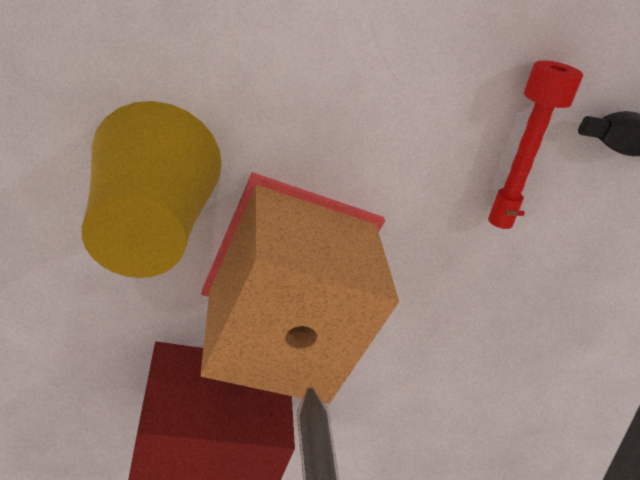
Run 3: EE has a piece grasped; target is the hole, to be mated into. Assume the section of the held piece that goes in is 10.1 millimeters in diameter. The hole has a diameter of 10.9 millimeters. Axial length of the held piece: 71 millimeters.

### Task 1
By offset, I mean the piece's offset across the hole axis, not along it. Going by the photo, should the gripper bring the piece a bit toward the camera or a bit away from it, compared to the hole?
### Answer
A bit toward the camera, 4 mm.
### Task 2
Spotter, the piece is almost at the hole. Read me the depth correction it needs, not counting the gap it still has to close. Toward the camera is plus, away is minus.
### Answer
+4 mm
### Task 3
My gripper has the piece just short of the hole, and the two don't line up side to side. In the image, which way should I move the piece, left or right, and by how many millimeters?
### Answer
Left, 1 mm
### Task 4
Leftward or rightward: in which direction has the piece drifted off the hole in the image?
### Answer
Rightward
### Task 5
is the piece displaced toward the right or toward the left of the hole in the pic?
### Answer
toward the right
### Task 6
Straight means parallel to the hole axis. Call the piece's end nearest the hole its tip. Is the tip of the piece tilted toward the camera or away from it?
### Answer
toward
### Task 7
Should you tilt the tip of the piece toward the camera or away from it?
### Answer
away
